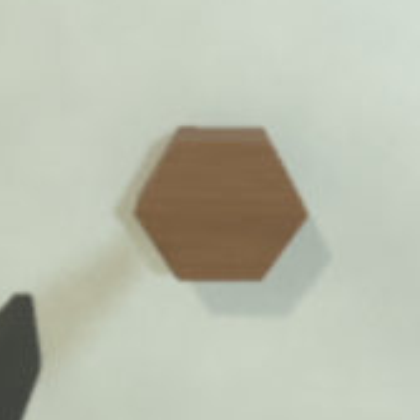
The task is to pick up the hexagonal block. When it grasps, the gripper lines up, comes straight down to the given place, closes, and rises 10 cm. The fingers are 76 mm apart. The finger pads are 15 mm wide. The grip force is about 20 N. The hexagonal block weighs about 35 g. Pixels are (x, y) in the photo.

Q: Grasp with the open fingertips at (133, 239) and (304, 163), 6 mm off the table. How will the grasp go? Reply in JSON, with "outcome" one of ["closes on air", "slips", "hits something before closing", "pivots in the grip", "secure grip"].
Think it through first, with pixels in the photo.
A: Way in: clear.
The fingers overlap it by 14 mm from their tips.
Width at the pads: 58 mm
Once gripped, the pads press on it head-on.
Weight: about 35 g
Center of mass: (220, 204), 0 mm horizontally from the middle of where it's gripped
The pads can hold that.
Answer: {"outcome": "secure grip"}
